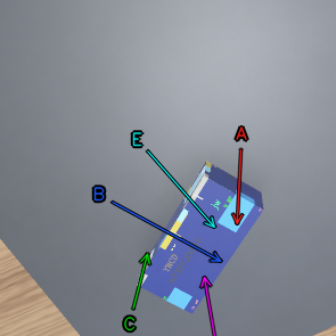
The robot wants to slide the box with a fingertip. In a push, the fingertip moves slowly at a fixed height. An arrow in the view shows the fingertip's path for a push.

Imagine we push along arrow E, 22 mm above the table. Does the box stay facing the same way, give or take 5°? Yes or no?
No
